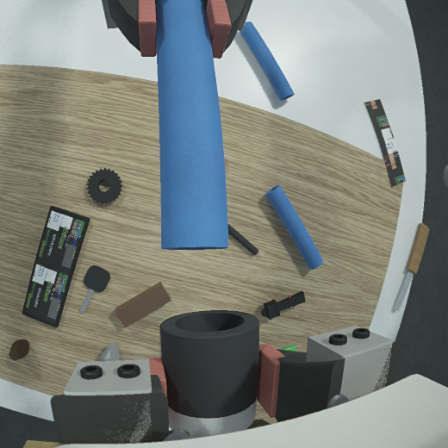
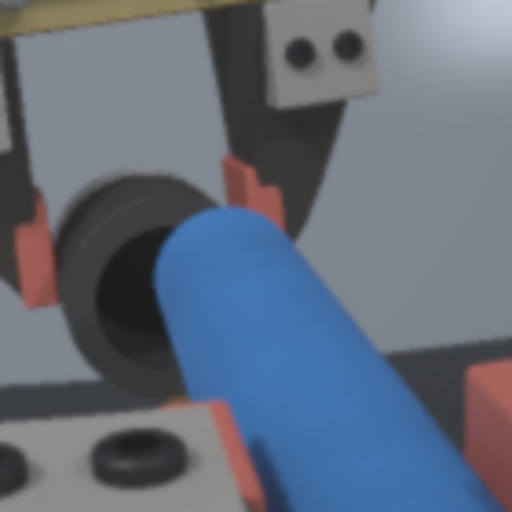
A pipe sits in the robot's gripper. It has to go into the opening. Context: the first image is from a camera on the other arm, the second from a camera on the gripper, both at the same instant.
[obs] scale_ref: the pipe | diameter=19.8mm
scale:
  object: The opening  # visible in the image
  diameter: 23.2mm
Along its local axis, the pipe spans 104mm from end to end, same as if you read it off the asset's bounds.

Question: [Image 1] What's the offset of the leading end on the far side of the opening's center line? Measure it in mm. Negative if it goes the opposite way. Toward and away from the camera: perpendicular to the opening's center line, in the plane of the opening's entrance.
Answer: -8.8

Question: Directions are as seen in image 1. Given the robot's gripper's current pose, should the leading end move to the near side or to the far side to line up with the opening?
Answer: far side

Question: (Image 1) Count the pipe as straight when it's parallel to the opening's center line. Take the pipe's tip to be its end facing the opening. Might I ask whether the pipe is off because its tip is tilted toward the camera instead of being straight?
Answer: Yes

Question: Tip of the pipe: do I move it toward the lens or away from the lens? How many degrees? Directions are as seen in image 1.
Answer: Away from the lens, 4°

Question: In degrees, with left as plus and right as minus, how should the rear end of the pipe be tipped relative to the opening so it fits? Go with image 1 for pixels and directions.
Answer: +3°

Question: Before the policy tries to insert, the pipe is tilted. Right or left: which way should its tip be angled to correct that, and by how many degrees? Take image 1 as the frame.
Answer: Right, 3 degrees
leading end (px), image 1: (194, 248)
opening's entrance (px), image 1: (209, 321)
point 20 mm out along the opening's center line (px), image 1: (207, 261)
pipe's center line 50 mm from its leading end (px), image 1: (188, 96)
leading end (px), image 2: (227, 276)
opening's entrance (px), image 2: (169, 298)
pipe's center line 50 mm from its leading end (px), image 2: (297, 408)
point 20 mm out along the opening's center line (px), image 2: (191, 329)
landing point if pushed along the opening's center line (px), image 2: (195, 244)
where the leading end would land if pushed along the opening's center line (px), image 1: (198, 329)
